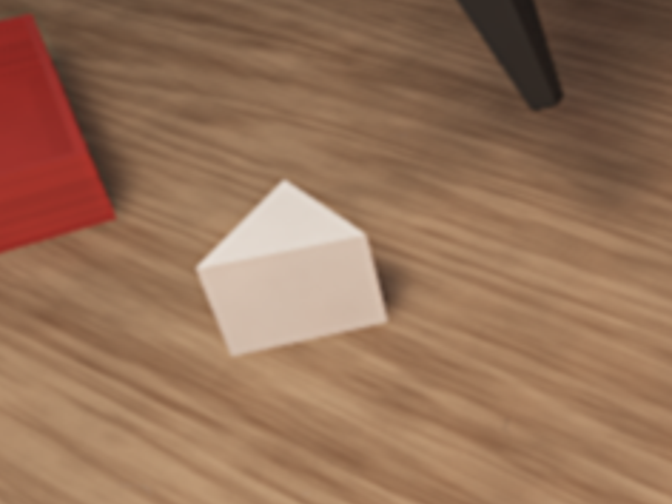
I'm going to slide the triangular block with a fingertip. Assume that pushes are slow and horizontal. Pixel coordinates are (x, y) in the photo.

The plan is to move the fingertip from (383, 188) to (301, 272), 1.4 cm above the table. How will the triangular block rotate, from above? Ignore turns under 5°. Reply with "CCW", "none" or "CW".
CCW
